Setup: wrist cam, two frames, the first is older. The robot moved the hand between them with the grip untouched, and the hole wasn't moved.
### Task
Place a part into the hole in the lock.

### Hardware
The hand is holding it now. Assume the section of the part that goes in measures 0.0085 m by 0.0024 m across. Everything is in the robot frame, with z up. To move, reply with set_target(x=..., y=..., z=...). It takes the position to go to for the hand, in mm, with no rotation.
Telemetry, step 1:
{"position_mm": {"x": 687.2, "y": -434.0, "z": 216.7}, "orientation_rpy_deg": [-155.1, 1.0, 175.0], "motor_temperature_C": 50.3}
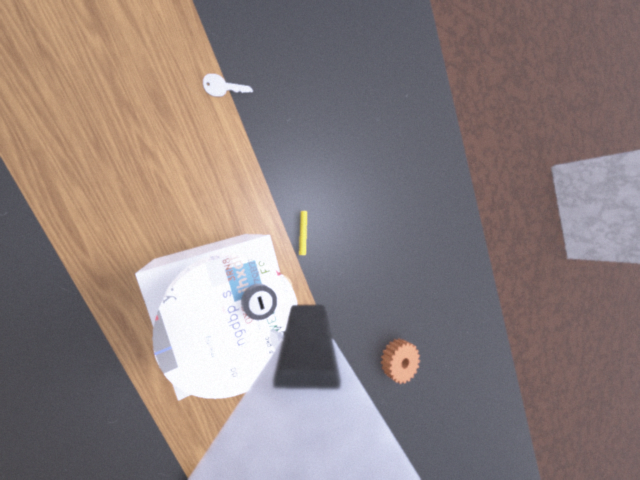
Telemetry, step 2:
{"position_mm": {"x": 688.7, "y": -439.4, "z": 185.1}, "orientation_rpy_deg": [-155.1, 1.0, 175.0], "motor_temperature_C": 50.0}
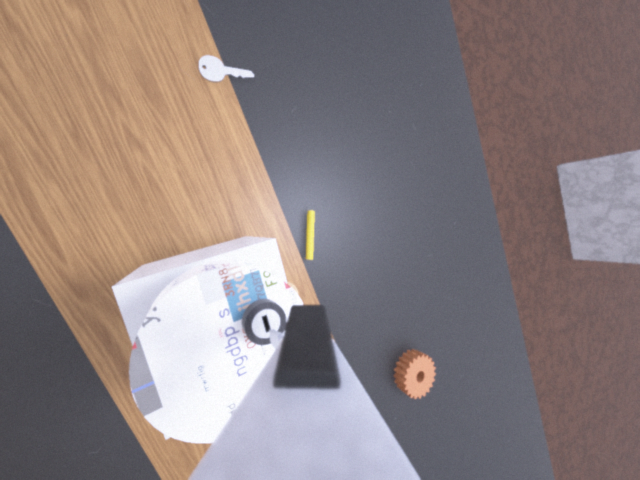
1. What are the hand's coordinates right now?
{"x": 688.7, "y": -439.4, "z": 185.1}
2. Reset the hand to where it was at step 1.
set_target(x=687.2, y=-434.0, z=216.7)
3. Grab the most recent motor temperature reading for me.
50.0 C
